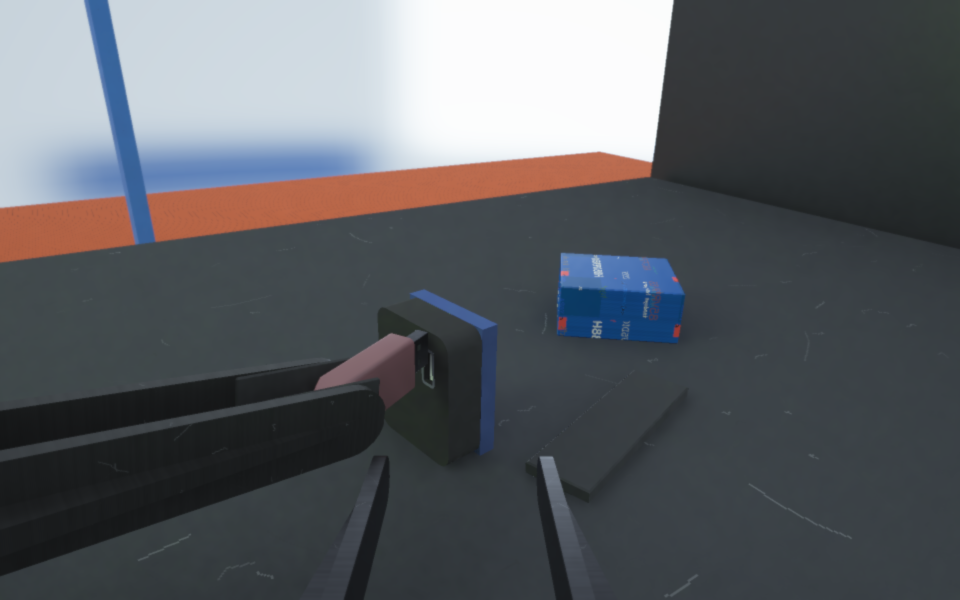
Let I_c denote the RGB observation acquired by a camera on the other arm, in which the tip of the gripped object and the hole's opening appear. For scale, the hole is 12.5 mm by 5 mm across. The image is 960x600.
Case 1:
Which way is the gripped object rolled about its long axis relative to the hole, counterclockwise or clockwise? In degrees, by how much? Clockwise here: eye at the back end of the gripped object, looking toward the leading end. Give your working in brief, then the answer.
Across its leading end, its midline runs from [422, 330] to [423, 361]
Matched to the hole, that would run from [422, 330] to [423, 361]
So it's rolled about 0°
Final answer: 0°
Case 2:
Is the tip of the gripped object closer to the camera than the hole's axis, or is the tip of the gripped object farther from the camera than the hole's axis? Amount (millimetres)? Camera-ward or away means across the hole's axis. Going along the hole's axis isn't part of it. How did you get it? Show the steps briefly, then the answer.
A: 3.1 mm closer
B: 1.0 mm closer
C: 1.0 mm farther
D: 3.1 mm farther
Leading end at [422, 346], hole at [427, 367]
Gap along the axis ≈ 0.9 mm
Pushed straight in, it lands at [424, 345]
Its miss has a component of 4.8 px closer to the camera
Scale that way ≈ 1.53 px/mm
Offset = 4.8 / 1.53 = 3.1 mm
Final answer: A
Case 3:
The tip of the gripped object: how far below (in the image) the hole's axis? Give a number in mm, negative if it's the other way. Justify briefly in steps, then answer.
Leading end at [422, 346], hole at [427, 367]
Gap along the axis ≈ 0.9 mm
Pushed straight in, it lands at [424, 345]
Its miss has a component of 21.6 px up in the image
Scale that way ≈ 2.88 px/mm
Offset = 21.6 / 2.88 = 7.5 mm
Final answer: -7.5
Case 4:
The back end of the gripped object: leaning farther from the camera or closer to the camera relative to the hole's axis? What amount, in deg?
closer, 17°
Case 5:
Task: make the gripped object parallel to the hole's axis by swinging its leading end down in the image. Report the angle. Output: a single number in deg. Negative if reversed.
11
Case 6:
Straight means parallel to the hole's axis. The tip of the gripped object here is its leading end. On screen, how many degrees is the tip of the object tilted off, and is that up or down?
11°, up
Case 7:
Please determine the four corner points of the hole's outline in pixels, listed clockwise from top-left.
[423, 349], [432, 354], [432, 386], [423, 380]
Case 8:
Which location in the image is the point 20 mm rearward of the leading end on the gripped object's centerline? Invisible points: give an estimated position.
[388, 370]
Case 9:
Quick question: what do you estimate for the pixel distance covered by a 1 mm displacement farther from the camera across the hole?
1.5
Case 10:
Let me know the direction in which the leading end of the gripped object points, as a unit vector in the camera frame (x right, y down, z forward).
[0.46, -0.33, 0.82]
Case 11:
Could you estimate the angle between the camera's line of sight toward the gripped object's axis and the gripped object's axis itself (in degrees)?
42°
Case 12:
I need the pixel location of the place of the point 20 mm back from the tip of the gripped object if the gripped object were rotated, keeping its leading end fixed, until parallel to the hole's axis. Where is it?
[373, 364]
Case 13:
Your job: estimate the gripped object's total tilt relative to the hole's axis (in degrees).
20°
